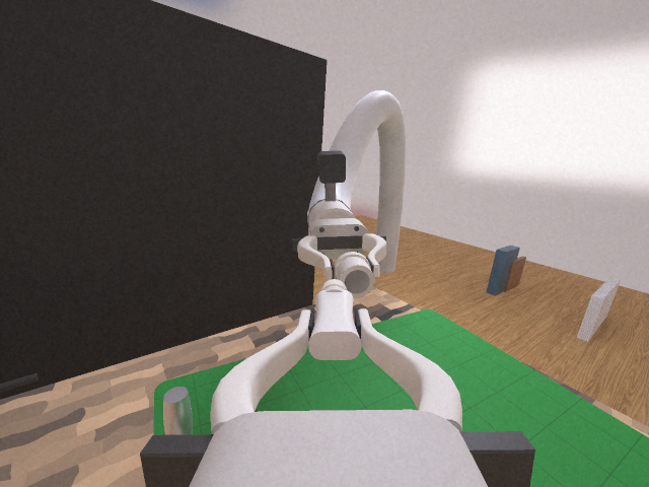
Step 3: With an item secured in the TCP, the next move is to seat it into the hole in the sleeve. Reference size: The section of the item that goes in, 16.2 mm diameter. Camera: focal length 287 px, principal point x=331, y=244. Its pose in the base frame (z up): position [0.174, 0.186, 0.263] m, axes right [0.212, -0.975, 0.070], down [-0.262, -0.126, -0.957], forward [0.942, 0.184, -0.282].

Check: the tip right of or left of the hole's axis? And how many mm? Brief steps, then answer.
Tip at x=334, y=290, hole at x=357, y=282
Gap along the axis ≈ 5.9 mm
Pushed straight in, it lands at x=333, y=286
Its miss has a component of 24.3 px left
Scale that way ≈ 1.52 px/mm
Offset = 24.3 / 1.52 = 16.0 mm
=> left, 16.0 mm
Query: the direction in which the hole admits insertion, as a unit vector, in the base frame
[0.95, 0.30, 0.00]
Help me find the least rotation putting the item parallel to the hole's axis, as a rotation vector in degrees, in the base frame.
[1, -5, 6]
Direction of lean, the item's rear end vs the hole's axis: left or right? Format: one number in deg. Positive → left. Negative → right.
4
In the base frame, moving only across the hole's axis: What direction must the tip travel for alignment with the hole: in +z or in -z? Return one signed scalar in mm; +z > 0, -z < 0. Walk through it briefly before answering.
Move right ≈ 16.0 mm, along [0.28, -0.89, 0.37]
Move away from the camera ≈ 2.2 mm, along [0.11, -0.35, -0.93]
z: 16.0 × 0.37 + 2.2 × -0.93 = 3.9 mm
=> 3.9
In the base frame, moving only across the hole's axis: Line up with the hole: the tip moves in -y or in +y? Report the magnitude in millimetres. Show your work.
Move right ≈ 16.0 mm, along [0.28, -0.89, 0.37]
Move away from the camera ≈ 2.2 mm, along [0.11, -0.35, -0.93]
y: 16.0 × -0.89 + 2.2 × -0.35 = -15.0 mm
=> -y, 15.0 mm
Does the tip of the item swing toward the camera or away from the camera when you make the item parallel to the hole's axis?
toward
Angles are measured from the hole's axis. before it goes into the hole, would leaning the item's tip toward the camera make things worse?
no
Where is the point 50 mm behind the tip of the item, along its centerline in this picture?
x=334, y=329
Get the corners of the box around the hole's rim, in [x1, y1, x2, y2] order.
[344, 270, 369, 293]
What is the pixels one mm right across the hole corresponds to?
1.5
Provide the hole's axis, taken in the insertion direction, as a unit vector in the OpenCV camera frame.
[-0.09, -0.29, 0.95]
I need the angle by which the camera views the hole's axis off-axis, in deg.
27°
